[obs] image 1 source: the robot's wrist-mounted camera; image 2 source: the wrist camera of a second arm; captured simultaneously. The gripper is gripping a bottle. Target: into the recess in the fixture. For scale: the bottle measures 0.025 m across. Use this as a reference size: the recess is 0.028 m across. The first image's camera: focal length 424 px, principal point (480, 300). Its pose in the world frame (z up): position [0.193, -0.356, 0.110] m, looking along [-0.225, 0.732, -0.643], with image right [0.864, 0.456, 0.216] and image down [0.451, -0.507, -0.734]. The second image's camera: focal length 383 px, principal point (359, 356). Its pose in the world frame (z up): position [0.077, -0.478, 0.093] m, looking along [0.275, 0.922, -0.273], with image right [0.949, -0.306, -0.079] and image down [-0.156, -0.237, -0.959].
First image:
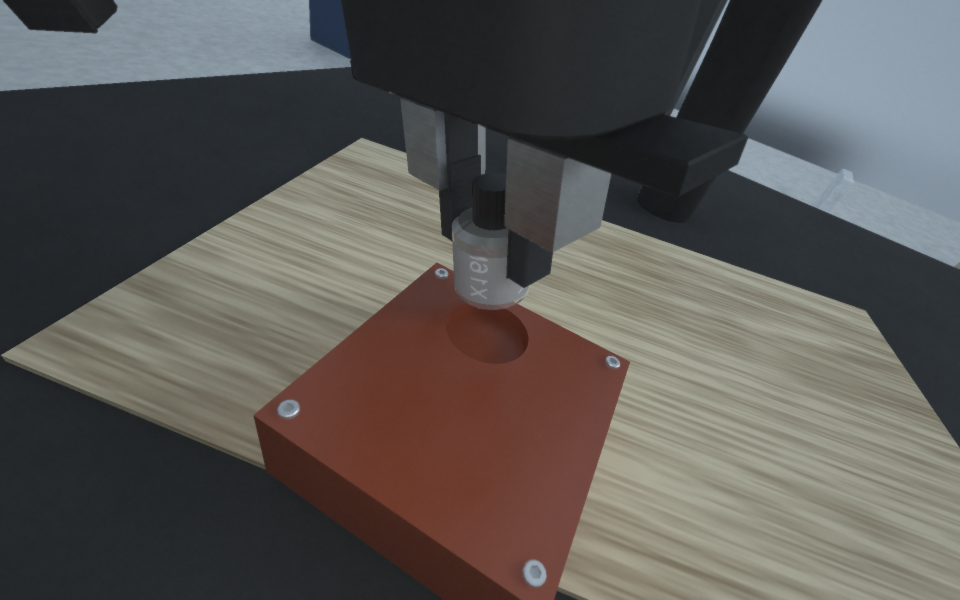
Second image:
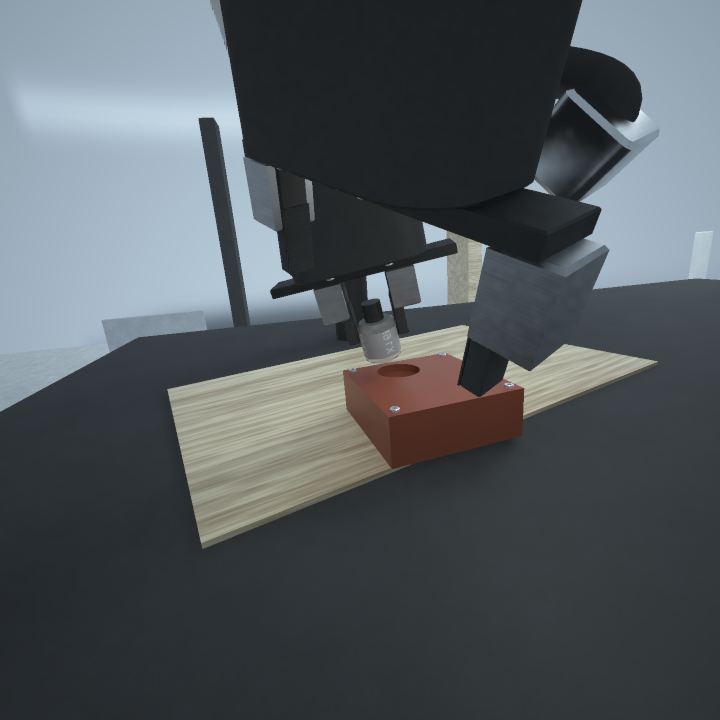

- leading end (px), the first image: (491, 290)
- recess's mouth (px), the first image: (487, 330)
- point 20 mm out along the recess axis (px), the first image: (502, 284)
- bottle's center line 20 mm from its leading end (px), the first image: (492, 238)
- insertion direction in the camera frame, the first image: [-0.22, 0.73, 0.64]
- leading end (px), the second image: (384, 356)
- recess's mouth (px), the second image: (398, 370)
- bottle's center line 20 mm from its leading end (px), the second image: (377, 328)
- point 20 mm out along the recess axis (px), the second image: (396, 340)
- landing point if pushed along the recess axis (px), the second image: (384, 367)
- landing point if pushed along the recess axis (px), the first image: (486, 307)
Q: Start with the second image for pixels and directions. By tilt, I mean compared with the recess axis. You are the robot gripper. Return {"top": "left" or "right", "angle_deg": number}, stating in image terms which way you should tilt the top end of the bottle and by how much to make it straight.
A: {"top": "right", "angle_deg": 9.7}
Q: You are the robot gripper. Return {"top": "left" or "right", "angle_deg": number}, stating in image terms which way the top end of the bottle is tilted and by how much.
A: {"top": "left", "angle_deg": 9.7}
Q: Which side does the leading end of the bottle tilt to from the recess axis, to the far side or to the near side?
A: far side
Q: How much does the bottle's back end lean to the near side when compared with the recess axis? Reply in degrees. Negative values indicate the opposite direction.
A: 8.1
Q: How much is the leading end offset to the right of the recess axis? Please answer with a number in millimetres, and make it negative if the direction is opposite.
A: -8.8
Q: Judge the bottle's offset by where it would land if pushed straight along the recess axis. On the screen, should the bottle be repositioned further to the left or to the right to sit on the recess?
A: It should be repositioned further to the right.
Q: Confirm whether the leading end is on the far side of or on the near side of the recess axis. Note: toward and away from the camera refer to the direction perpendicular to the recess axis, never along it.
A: far side
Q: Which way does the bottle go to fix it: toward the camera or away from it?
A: Toward the camera, 7.1 mm.
